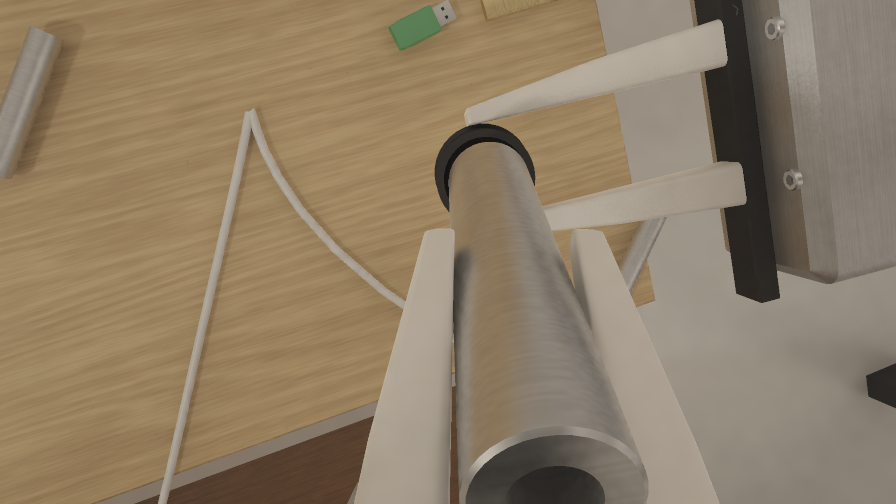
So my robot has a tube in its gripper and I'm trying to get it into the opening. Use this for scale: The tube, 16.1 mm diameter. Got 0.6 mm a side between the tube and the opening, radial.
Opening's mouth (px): [485, 179]
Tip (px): [488, 180]
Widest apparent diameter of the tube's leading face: 80 px
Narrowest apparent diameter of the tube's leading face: 75 px
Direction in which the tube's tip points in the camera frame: [-0.01, -0.45, 0.89]
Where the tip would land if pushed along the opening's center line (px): [487, 179]
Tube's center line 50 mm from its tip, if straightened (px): [503, 211]

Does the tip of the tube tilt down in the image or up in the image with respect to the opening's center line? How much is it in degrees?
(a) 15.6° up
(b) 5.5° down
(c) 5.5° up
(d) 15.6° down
a

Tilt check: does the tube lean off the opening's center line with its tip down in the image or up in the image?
Up

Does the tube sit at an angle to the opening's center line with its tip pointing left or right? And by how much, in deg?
Left, 2.2°

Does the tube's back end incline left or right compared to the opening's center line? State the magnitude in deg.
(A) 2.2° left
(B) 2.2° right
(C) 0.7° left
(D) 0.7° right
B

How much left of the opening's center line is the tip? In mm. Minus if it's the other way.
-0.4
